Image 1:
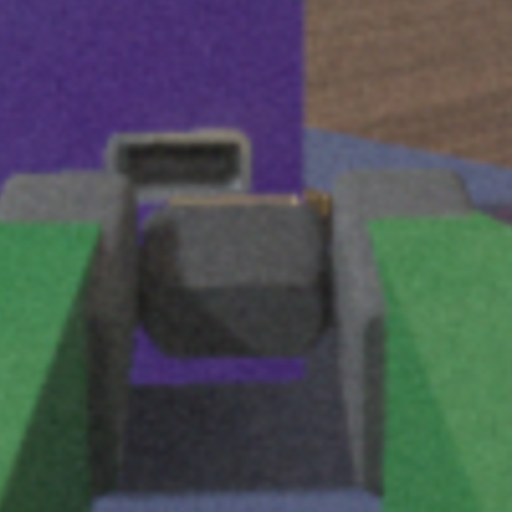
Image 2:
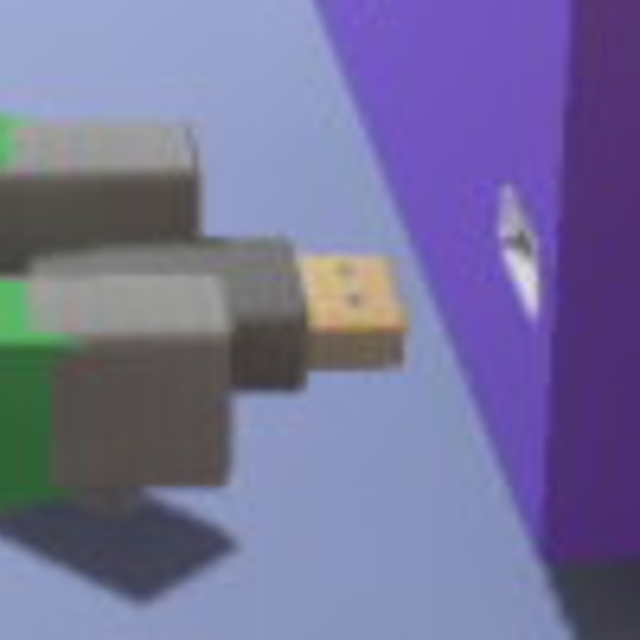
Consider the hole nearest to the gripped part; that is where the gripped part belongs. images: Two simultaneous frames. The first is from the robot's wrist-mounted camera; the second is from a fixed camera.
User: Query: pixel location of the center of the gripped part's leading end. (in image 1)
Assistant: x=234, y=220

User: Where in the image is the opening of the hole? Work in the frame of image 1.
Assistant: x=178, y=166

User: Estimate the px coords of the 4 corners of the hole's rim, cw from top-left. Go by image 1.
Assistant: x=114, y=142, x=241, y=140, x=242, y=190, x=116, y=192

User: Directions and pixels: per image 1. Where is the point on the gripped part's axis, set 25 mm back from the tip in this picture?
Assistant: x=235, y=316

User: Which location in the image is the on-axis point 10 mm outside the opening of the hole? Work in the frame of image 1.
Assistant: x=181, y=199

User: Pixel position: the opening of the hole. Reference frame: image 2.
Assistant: x=520, y=252

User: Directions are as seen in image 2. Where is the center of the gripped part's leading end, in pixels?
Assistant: x=394, y=311

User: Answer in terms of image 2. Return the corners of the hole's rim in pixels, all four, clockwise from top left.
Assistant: x=506, y=191, x=537, y=259, x=534, y=315, x=503, y=245

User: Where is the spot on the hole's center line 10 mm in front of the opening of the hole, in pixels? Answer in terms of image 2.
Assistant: x=385, y=260

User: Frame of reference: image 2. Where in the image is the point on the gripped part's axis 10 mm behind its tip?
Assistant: x=256, y=314

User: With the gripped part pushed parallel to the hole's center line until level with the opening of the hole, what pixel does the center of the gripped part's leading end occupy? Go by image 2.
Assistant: x=531, y=303

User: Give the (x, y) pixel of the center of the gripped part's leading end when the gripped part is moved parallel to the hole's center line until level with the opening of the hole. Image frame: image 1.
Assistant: x=228, y=186

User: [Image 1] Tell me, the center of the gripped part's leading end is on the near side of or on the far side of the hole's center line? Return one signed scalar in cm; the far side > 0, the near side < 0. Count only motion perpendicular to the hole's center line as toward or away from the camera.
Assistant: +0.23

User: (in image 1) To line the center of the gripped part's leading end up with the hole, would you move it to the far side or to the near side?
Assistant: near side

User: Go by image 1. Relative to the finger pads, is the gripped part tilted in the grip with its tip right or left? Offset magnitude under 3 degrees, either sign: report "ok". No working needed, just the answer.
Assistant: ok

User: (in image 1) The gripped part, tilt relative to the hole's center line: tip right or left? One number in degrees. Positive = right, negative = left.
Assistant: +2
